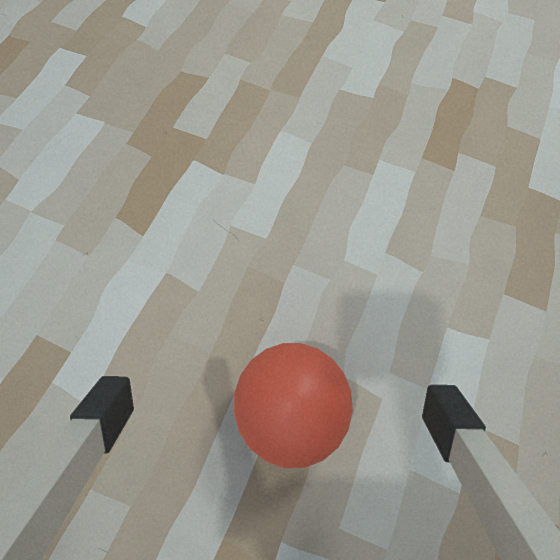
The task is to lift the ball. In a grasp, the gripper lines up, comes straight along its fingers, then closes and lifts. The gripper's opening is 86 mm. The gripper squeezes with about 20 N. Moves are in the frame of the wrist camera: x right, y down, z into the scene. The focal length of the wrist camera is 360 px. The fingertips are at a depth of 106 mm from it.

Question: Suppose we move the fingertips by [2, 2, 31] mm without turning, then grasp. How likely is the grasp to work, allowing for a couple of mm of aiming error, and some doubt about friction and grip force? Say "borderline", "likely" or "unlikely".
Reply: borderline

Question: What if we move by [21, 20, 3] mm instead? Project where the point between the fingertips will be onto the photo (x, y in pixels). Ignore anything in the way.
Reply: [347, 460]

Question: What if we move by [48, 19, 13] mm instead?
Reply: [422, 442]

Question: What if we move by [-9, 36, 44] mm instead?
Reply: [256, 449]

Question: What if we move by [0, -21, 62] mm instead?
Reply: [278, 308]

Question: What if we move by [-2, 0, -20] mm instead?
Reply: [270, 424]

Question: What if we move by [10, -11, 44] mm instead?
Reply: [302, 337]
